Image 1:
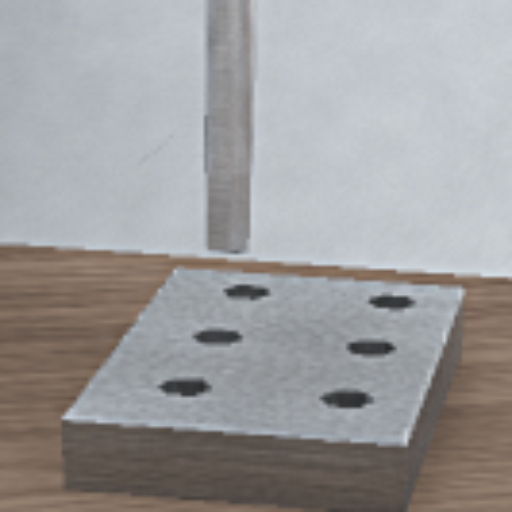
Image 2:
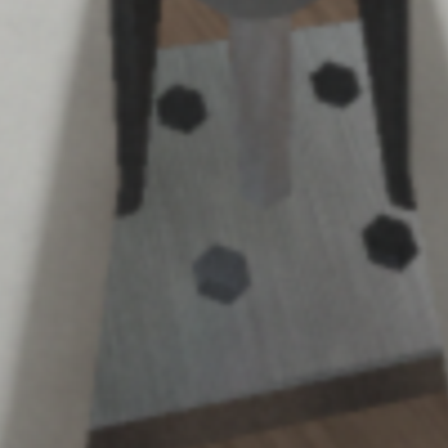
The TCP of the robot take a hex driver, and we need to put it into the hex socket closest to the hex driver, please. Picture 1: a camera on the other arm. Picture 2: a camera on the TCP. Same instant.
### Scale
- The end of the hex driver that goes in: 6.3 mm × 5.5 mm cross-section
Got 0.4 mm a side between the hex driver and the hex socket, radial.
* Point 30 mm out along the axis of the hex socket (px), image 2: (254, 116)
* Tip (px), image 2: (264, 184)
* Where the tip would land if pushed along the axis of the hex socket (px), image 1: (227, 347)

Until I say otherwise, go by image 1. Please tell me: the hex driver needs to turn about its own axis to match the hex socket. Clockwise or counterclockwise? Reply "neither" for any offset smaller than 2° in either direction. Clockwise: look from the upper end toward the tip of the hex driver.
Counterclockwise
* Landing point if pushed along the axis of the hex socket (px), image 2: (249, 249)
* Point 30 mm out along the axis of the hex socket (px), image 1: (215, 114)
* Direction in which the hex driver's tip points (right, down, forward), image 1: [-0.04, 0.94, 0.33]
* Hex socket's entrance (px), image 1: (217, 337)
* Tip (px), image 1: (226, 250)
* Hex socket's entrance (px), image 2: (221, 274)

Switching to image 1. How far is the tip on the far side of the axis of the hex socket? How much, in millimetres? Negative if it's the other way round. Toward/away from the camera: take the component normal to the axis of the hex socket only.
-4

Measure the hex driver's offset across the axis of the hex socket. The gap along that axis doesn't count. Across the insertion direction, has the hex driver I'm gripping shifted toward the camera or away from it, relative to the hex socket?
It has shifted toward the camera.

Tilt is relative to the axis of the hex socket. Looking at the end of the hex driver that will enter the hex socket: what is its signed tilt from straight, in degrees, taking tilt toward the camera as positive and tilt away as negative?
9°

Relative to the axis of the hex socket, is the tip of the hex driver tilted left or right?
Left

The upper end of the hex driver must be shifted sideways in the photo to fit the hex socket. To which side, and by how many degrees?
Left, 2°
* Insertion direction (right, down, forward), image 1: [-0.03, 0.88, 0.47]
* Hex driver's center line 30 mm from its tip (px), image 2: (259, 20)
